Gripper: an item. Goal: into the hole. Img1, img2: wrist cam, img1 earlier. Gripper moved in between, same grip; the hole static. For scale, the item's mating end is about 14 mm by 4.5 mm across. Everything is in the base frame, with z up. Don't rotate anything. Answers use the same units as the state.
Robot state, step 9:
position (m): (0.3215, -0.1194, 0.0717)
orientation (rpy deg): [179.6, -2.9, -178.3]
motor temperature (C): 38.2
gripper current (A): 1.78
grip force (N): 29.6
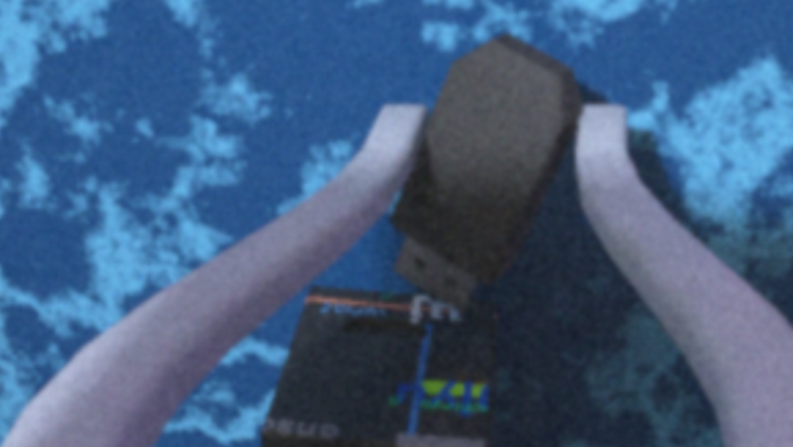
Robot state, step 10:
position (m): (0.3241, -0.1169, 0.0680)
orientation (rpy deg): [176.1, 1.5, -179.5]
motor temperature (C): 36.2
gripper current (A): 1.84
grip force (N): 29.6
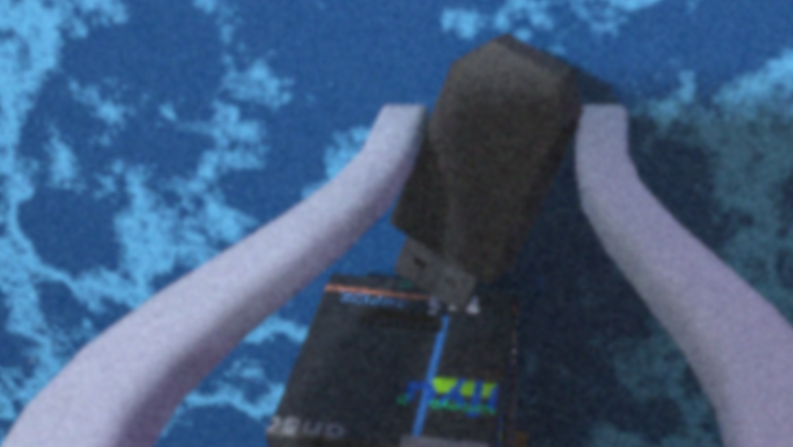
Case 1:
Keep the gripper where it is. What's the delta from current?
(0.0000, 0.0000, 0.0000)
